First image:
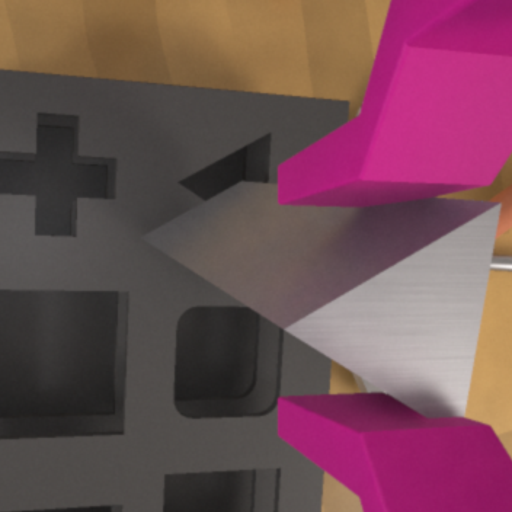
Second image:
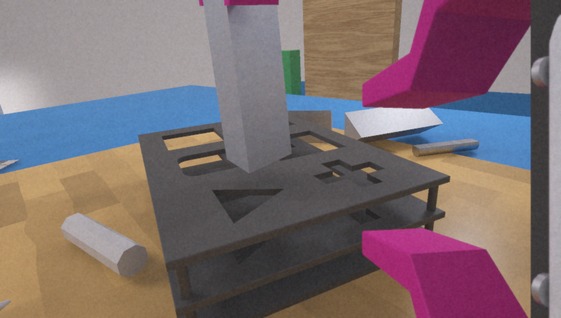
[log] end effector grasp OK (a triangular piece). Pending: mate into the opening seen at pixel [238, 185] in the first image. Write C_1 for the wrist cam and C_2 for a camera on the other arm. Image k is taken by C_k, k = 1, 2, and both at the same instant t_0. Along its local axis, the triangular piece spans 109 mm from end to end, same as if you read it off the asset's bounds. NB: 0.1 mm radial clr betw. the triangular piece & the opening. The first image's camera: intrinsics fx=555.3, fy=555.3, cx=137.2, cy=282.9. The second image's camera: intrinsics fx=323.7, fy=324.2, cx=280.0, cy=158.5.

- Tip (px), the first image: (205, 238)
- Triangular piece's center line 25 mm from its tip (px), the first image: (231, 249)
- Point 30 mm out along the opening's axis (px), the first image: (274, 178)
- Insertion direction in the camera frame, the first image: [-0.20, -0.10, 0.98]
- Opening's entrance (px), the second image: (243, 199)
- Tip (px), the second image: (256, 161)
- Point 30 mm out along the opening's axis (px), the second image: (237, 143)
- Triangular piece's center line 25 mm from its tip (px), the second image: (250, 118)
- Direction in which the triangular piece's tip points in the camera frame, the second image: [0.10, 0.96, 0.25]
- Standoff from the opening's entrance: 11 mm
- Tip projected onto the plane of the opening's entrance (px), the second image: (257, 179)
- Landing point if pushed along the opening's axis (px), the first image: (195, 238)
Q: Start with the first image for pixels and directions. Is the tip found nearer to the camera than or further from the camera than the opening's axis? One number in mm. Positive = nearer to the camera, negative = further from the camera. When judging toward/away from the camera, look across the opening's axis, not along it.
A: 18
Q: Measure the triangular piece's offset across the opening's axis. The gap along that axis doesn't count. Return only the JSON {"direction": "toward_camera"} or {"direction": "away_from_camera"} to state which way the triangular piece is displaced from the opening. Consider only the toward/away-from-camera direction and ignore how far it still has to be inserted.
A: {"direction": "toward_camera"}
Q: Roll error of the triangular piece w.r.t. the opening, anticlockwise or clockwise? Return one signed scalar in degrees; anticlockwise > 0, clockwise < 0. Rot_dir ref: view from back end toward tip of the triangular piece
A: 1
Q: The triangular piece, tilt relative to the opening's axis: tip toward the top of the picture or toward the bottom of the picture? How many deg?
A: 6° up
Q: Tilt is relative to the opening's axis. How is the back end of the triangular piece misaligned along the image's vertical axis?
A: Tilted down
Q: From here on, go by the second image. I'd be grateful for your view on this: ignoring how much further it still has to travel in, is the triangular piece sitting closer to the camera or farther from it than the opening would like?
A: farther
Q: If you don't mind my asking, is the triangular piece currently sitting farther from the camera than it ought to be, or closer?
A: farther
